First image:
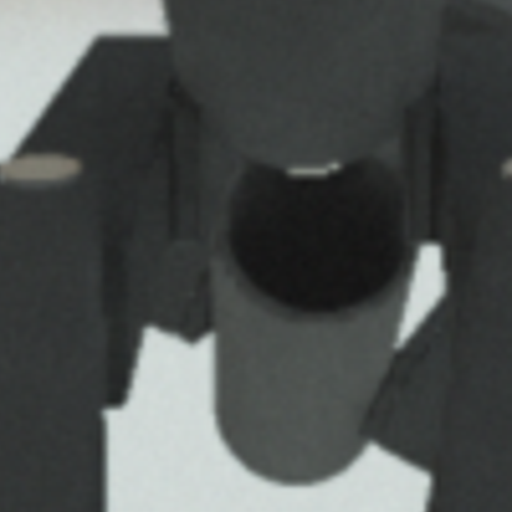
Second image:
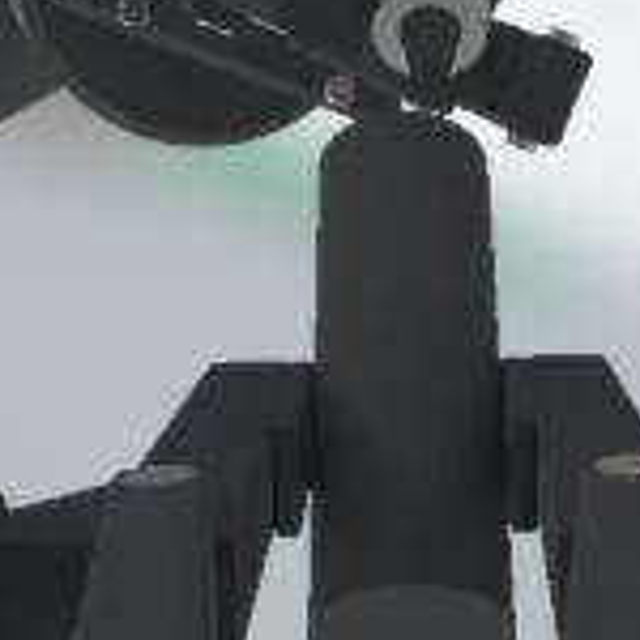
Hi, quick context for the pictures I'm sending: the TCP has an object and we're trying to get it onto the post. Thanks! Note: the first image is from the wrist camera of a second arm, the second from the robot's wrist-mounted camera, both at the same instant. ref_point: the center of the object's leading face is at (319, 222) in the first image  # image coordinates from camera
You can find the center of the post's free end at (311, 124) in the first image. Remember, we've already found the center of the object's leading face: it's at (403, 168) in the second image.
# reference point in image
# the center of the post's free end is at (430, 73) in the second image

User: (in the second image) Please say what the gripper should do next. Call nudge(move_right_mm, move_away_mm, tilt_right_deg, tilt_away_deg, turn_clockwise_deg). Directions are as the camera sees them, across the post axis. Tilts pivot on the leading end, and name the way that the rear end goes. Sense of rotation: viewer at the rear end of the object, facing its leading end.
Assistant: nudge(2.8, -4.4, -1, -6, 0)
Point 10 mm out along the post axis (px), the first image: (313, 161)
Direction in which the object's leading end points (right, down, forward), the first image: [0.06, -0.45, -0.89]
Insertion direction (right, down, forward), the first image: [0.00, -0.38, -0.93]
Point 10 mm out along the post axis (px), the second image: (431, 135)
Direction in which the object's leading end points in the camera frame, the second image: [-0.02, -0.76, 0.65]
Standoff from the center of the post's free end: 9.7 mm
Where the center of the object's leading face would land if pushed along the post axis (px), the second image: (403, 108)
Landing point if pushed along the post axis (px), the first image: (316, 189)

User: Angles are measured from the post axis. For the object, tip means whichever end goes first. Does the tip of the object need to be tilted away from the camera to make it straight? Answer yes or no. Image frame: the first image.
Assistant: no

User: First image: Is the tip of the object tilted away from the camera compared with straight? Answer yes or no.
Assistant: yes

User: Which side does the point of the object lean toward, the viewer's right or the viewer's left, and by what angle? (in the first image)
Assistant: The viewer's right, 4°

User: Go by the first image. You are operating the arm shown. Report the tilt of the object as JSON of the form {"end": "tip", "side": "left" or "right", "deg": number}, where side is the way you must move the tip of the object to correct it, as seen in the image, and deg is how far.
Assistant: {"end": "tip", "side": "left", "deg": 4}
